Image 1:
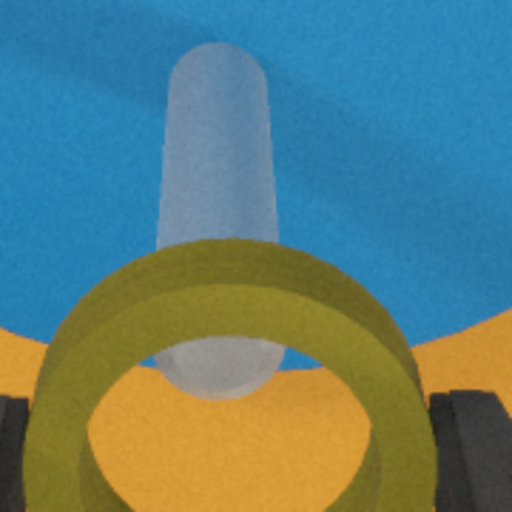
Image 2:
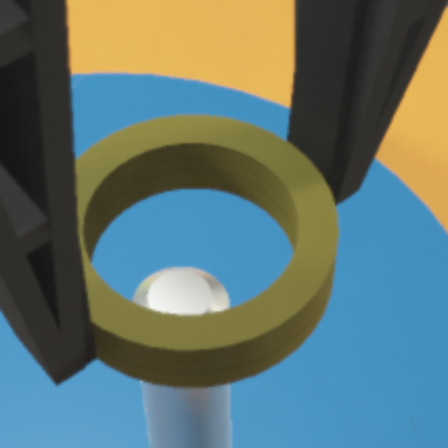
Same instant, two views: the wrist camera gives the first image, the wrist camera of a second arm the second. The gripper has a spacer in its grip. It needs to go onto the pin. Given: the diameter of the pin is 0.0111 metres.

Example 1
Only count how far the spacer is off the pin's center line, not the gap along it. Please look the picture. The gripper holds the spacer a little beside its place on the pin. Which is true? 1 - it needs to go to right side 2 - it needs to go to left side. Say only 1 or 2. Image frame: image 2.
2
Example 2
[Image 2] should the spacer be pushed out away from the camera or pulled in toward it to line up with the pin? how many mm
pushed out away from the camera, 1.0 mm
